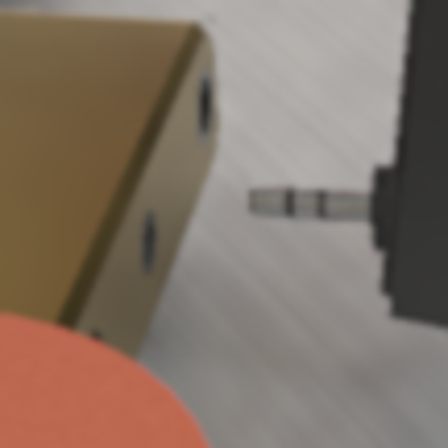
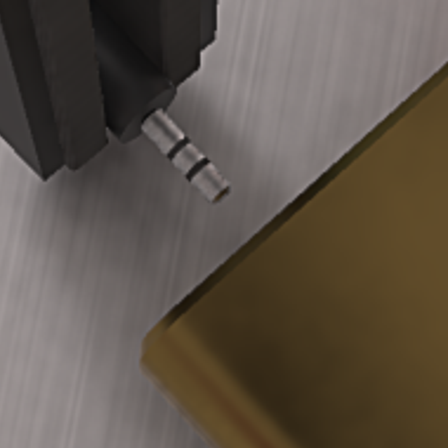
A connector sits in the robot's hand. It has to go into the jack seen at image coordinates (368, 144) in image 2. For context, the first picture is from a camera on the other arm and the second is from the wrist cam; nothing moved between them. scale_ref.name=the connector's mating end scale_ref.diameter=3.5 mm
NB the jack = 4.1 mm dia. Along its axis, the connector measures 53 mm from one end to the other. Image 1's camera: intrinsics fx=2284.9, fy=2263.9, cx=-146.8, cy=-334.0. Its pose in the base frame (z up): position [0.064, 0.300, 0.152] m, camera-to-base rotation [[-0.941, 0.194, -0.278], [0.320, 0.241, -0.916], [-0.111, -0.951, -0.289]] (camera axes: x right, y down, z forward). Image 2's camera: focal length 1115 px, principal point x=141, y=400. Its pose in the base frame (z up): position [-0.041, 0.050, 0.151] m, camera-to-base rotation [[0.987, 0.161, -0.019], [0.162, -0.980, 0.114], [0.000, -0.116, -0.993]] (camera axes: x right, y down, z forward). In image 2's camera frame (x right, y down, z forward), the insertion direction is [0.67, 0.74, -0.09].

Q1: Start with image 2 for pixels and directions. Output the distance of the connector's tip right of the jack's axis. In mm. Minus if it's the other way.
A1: -17.0
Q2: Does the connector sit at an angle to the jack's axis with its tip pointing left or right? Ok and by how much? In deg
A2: Left, 1°
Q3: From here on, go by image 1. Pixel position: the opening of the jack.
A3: x=148, y=242
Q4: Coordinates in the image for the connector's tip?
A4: x=250, y=200
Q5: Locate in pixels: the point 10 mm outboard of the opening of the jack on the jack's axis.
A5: x=242, y=250
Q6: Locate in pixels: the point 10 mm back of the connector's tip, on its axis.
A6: x=339, y=205
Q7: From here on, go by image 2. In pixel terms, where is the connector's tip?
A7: x=223, y=197
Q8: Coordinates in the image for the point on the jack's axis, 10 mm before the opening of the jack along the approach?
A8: x=311, y=86
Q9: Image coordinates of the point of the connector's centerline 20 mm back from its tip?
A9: x=116, y=81
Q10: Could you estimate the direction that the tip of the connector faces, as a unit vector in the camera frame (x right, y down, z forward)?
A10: [0.67, 0.74, -0.06]
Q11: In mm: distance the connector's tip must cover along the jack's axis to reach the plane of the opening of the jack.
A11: 7.7 mm
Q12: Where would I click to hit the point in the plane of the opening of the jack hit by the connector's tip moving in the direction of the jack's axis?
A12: x=265, y=241
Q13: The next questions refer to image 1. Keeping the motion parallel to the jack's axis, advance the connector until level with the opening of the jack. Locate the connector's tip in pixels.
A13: x=183, y=195
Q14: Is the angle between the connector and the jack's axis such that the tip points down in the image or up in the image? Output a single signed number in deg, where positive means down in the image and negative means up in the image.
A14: 1
